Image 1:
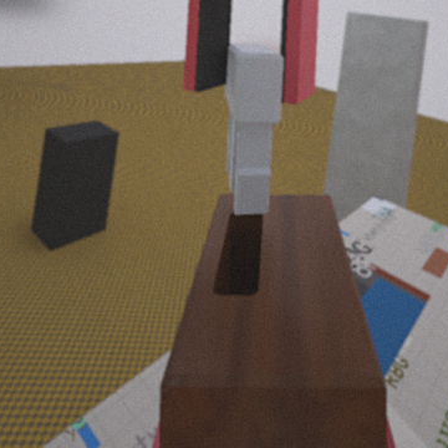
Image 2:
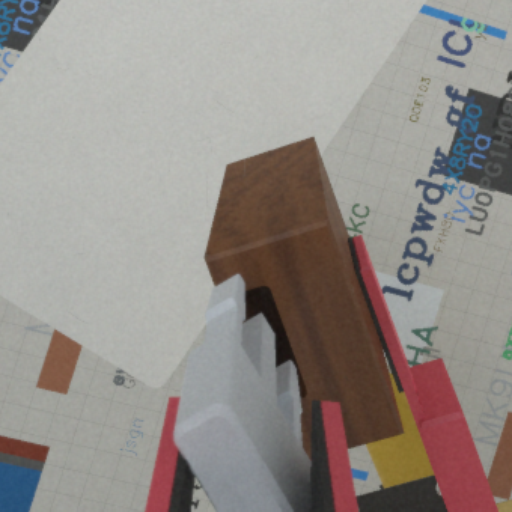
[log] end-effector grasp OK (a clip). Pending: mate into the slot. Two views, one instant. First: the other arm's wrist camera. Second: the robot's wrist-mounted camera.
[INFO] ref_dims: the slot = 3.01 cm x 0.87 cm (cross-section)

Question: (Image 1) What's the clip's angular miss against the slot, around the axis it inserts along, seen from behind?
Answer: 11 degrees counterclockwise
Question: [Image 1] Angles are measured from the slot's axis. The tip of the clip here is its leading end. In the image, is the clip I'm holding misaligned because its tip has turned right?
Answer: No
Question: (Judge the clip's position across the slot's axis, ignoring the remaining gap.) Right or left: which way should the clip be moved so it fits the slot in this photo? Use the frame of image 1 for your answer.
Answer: left
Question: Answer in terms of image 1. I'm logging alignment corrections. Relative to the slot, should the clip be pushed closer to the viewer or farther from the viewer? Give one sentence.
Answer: It should be pushed closer to the viewer.
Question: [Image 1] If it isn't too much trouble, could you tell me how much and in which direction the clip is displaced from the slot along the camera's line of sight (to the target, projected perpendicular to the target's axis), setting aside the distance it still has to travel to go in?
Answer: 11 mm away from the camera
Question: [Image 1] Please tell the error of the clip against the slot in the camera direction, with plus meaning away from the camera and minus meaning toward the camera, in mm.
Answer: +11 mm
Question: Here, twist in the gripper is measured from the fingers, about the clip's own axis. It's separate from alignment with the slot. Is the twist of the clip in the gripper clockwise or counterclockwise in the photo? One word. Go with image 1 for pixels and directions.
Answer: counterclockwise
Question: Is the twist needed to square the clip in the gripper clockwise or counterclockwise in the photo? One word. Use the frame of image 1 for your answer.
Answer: clockwise
